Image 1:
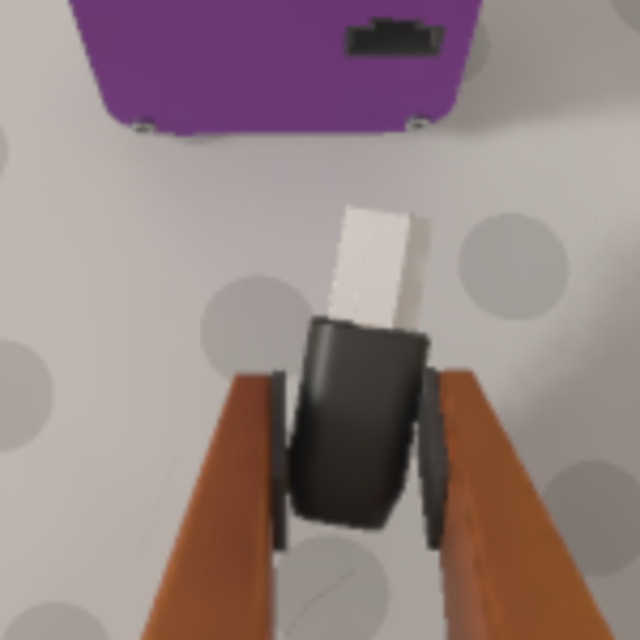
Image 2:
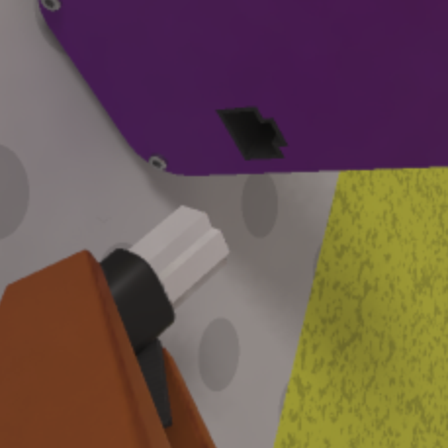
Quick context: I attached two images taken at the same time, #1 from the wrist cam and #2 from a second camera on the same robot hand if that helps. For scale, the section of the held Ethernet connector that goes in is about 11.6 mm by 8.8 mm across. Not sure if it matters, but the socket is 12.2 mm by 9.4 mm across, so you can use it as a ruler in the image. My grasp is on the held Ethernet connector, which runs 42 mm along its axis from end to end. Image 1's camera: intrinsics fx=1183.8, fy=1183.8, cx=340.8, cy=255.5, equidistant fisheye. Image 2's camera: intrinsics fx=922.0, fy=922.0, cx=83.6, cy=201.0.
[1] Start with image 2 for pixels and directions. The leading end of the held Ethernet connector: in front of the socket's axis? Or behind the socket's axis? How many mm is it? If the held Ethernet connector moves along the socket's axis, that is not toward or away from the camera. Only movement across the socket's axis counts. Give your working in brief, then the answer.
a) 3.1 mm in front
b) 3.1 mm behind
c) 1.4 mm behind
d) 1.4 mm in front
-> Image 2: tip at (205, 233), socket at (250, 134)
Image 1: tip at (389, 213), socket at (393, 41)
Let g be the gap along the axis, d the offset away from image 2's camera, and s the offset to the right in image 2
s ≈ 0.7 mm
In image 2 it looks 19.5 mm out along the axis: 0.78 g + 0.62 d = 19.5
In image 1 it looks -1.6 mm across the axis (right is positive): 0.68 d + 0.74 s = -1.6
Solving: g = 27.5 mm, d = -3.1 mm
=> a

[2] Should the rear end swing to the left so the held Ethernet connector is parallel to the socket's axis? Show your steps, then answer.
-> Tip at (205, 233)
20 mm back along its center line: (126, 301)
If it were straight, that would be at (161, 323)
The difference has a component of 41.0 px to the left
At about 5.86 px/mm, that's 41.0 / 5.86 = 7.0 mm
Its rear end leans asin(7.0 / 20) = 20° that way, so its tip points to the right
=> No

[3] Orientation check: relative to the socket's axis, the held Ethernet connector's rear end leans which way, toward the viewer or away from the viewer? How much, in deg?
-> Away, 5°
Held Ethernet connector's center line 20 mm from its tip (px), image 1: (364, 362)
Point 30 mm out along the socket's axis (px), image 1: (402, 237)
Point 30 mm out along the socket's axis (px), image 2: (192, 250)
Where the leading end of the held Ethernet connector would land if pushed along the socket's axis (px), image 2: (258, 126)
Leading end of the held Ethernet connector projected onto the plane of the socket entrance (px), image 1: (382, 33)

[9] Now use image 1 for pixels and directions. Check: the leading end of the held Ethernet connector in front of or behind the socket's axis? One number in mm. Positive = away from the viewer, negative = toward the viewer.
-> -2.8

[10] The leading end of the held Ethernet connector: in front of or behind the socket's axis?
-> In front
